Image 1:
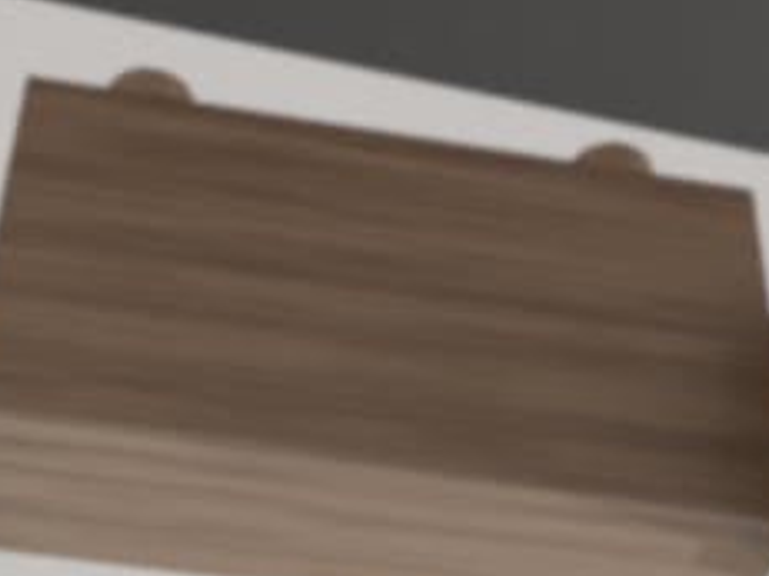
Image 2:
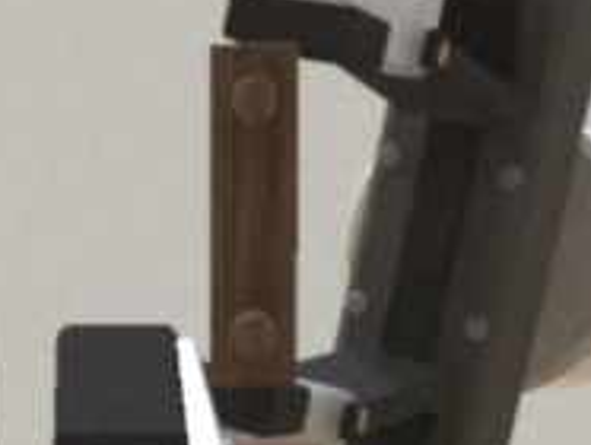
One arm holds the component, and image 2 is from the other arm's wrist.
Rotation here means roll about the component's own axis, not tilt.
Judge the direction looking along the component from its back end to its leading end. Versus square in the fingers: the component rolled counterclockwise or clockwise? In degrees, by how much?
11.7 degrees clockwise
